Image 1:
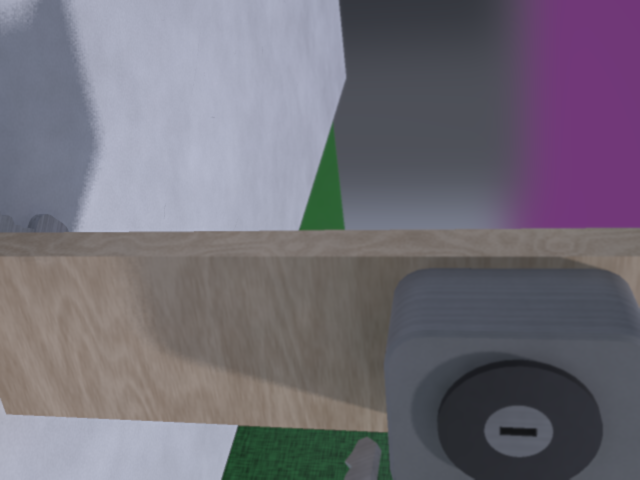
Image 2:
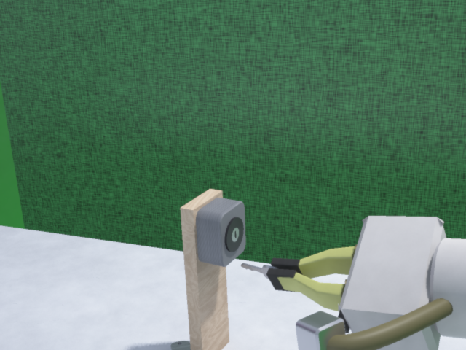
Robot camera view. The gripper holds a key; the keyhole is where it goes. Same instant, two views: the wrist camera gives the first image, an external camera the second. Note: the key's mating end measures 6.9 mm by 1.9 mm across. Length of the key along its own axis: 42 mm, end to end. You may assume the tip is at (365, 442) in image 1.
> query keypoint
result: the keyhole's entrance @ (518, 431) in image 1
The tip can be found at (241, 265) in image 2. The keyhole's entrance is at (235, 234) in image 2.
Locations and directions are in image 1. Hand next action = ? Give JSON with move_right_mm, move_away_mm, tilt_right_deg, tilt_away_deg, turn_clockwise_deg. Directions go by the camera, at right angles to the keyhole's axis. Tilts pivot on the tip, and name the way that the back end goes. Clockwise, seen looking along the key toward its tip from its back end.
{"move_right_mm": 29.4, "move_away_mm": -1.1, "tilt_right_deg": 1, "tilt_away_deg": 3, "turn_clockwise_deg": 28}

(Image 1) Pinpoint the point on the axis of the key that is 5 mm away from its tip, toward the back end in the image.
(362, 459)

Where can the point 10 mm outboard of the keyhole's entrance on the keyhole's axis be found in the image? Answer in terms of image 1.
(522, 469)

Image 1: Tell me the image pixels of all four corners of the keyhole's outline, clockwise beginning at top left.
(499, 426), (537, 428), (537, 436), (499, 435)

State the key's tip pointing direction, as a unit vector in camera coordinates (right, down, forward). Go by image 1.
[0.18, -0.41, 0.90]

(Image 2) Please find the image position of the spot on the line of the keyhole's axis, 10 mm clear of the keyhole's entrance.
(245, 236)

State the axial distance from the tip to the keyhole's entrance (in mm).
4.8

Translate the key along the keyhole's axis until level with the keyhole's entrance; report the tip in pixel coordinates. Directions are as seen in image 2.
(236, 264)

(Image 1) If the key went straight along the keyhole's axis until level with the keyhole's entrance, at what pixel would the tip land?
(368, 425)
